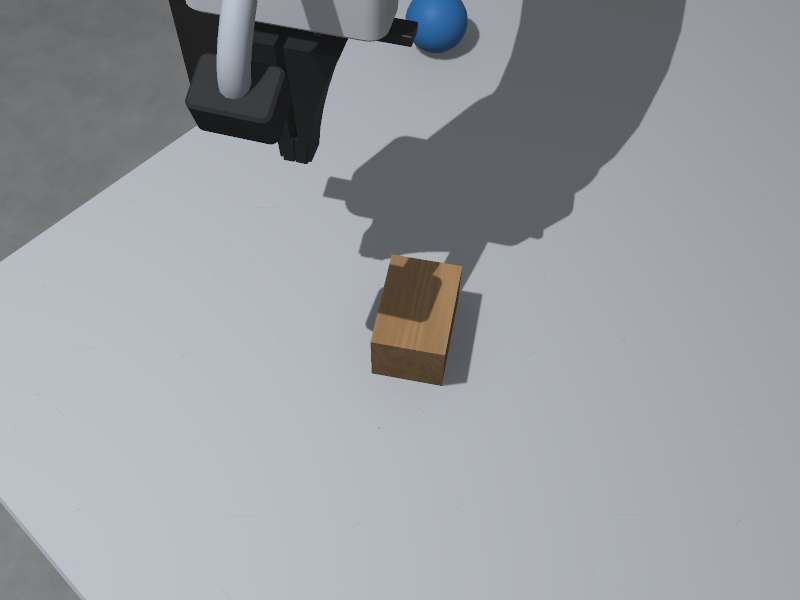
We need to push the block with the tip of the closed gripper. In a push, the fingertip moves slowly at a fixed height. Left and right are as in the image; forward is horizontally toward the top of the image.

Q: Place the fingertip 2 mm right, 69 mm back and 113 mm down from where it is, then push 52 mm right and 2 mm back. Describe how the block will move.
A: It slides, and turns counterclockwise by about 25° (seen from above).
